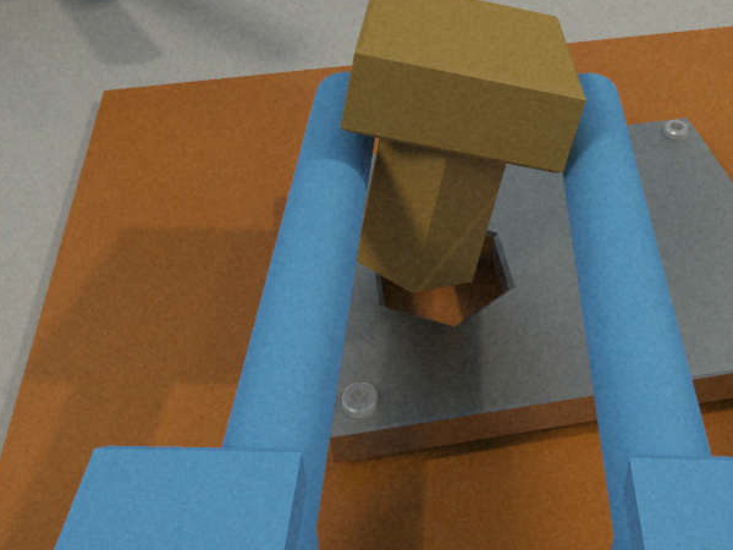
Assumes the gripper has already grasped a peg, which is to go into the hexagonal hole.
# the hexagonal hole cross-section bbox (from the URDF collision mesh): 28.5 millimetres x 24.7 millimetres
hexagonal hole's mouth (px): (441, 267)
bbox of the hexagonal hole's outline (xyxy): [377, 221, 507, 320]
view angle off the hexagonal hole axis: 44 degrees
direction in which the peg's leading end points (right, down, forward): [-0.21, 0.88, 0.42]
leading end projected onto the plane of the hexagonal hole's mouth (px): (415, 272)
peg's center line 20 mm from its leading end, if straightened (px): (411, 175)

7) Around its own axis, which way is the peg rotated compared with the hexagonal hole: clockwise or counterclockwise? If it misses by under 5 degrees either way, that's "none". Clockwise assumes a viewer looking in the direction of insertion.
clockwise

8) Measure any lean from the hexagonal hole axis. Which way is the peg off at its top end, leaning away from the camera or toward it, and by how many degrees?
Away from the camera, 9°

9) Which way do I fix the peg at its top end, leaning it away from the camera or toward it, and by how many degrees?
Toward the camera, 9°

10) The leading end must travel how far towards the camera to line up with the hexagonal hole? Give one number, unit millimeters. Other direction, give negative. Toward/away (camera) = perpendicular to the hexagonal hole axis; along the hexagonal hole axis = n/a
-1.1
